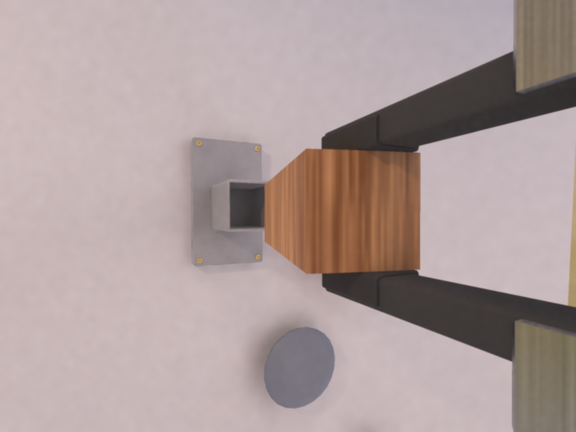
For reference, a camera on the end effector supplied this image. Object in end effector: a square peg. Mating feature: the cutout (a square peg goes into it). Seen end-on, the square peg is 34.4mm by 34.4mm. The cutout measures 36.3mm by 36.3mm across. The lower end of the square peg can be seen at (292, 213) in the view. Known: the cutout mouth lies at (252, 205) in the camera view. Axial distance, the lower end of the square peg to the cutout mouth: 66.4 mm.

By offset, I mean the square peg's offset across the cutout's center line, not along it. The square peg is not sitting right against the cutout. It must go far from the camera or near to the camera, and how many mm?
Near to the camera, by 2.1 mm.
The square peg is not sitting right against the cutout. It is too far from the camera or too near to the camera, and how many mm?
Too far from the camera, by 2.1 mm.
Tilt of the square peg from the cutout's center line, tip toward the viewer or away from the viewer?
away
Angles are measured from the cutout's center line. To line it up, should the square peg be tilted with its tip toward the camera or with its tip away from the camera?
Tilt it 15° with its tip toward the camera.
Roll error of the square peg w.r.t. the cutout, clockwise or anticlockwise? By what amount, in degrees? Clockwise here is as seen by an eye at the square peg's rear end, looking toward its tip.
0 deg
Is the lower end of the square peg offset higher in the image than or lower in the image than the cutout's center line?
lower
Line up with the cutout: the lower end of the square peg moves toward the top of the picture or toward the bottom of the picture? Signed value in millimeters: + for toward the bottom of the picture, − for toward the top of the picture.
-7.0
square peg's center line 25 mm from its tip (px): (301, 213)
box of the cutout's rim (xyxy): [230, 182, 273, 228]
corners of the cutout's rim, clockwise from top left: (230, 182), (273, 183), (273, 228), (230, 228)
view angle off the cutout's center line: 19 deg
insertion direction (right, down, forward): [-0.44, -0.01, 0.90]
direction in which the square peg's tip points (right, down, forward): [-0.19, -0.02, 0.98]
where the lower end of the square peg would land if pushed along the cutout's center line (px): (255, 214)
